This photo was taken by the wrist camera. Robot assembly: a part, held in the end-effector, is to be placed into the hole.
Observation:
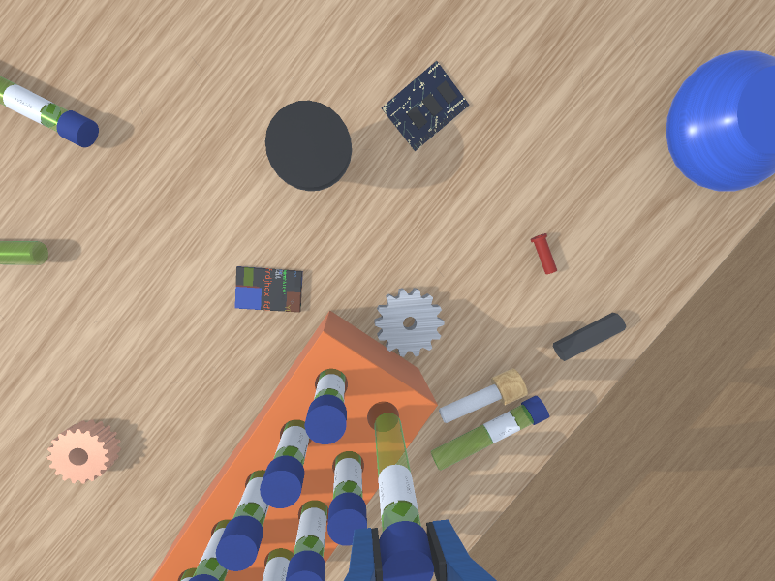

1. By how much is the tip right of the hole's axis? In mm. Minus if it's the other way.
2
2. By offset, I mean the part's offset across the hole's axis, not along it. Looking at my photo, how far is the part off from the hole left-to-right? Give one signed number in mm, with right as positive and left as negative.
+2 mm
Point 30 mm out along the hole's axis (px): (387, 441)
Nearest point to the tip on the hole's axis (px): (384, 422)
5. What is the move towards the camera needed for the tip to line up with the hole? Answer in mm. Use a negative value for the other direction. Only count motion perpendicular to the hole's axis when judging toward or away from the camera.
2
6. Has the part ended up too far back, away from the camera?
Yes
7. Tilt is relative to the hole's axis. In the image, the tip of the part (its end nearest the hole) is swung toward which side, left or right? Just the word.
right
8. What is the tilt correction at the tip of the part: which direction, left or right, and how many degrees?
Left, 2°
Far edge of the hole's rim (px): (385, 431)
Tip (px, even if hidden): (387, 424)
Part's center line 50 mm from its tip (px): (395, 483)
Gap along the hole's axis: 7 mm
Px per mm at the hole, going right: 1.7
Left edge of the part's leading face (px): (375, 426)
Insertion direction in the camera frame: [-0.09, -0.12, 0.99]
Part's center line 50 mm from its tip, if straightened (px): (397, 473)
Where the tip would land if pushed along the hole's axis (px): (386, 418)
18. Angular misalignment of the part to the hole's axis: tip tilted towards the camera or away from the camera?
Towards
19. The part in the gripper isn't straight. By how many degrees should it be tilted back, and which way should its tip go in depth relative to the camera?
6°, tip away from the camera
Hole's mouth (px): (383, 416)
